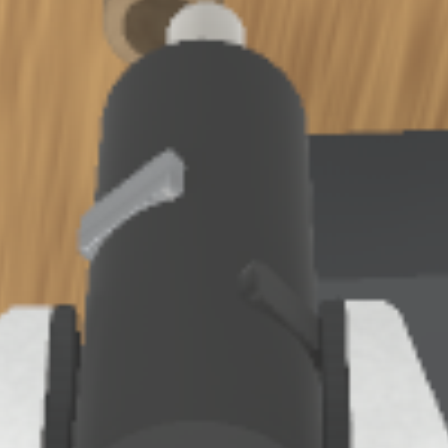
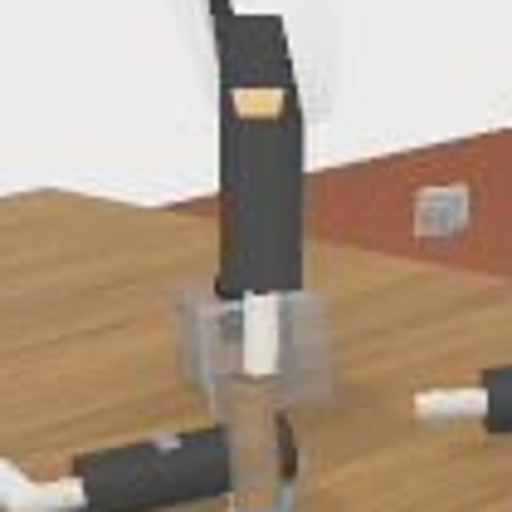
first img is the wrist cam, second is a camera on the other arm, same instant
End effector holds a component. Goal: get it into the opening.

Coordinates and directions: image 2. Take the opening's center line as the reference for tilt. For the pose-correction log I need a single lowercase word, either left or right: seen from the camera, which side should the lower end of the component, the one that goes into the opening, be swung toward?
right
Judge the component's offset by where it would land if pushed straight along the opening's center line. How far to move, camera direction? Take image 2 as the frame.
2.4 mm away from the camera.
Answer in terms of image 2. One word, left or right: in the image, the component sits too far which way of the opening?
right
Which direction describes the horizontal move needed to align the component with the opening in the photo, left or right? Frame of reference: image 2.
Left
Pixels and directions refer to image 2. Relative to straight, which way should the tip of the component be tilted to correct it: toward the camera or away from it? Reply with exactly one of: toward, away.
away
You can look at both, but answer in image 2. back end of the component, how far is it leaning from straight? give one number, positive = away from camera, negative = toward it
+5.2°
